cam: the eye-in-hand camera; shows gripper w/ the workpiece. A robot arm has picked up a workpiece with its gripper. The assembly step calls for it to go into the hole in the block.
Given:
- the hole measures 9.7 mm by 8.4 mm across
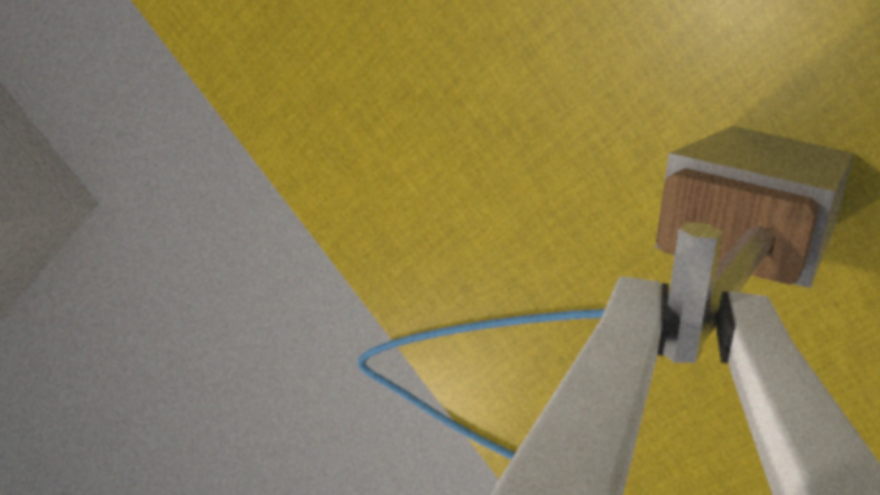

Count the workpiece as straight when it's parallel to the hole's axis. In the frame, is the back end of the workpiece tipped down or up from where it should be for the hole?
down
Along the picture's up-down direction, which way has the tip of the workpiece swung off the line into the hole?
Upward
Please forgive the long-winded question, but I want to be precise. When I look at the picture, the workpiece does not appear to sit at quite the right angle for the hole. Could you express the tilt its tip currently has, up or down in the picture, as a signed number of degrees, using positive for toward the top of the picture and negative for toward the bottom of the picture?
+3°
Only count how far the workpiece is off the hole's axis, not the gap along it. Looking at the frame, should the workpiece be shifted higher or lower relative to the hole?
Lower
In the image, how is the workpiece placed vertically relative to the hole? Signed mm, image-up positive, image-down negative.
+3.1 mm
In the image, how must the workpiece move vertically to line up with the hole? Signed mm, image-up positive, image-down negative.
-3.1 mm
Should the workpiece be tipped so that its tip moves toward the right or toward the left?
Its tip should move toward the left.
